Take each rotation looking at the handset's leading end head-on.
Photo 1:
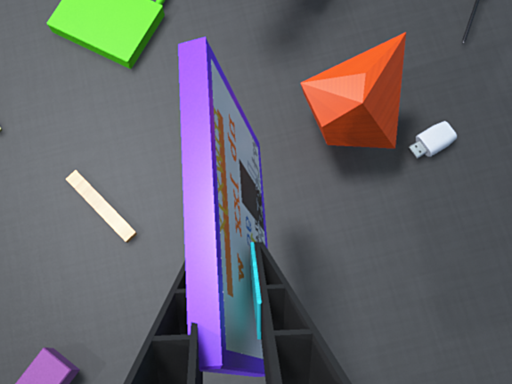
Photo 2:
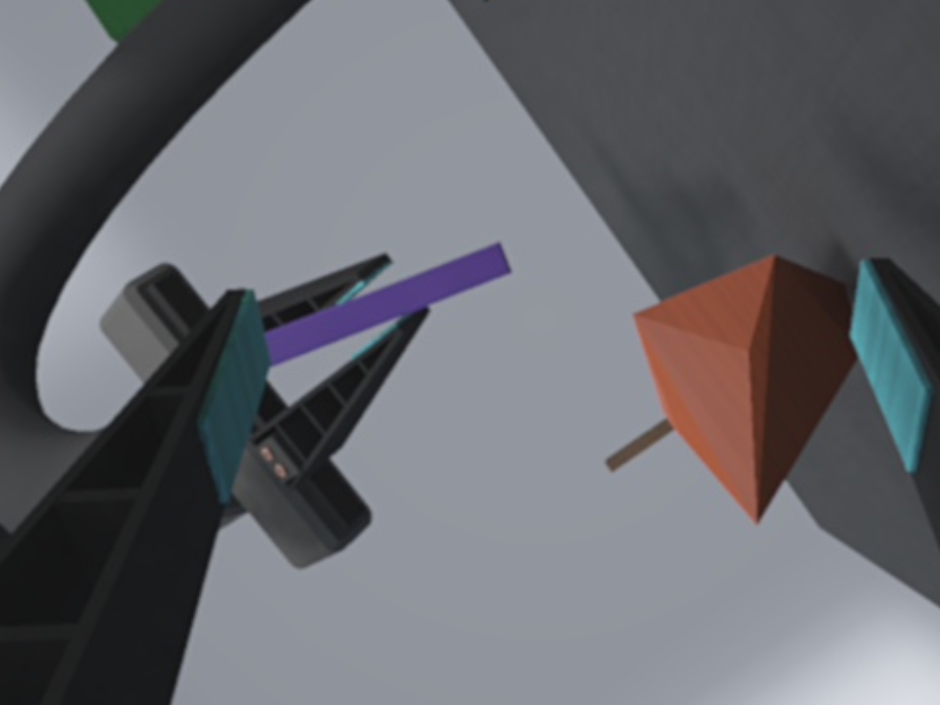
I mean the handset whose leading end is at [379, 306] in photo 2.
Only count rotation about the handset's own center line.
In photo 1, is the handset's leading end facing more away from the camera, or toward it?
away
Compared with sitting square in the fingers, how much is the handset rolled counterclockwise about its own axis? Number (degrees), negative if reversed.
-16.1
